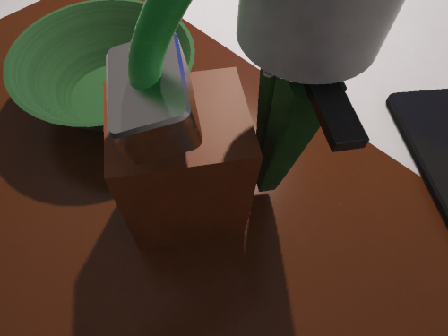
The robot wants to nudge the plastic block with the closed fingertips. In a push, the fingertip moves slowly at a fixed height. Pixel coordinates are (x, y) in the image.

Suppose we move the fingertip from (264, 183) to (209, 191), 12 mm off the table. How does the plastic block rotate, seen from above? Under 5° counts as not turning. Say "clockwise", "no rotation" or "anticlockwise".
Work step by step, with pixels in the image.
In the image, it goes mostly left.
The center of mass is at (182, 167). Projected to the push's height, it's at (185, 194).
The push's line passes through the center of mass.
Pushing left, through the center of mass, slides it with almost no turn.
Answer: no rotation
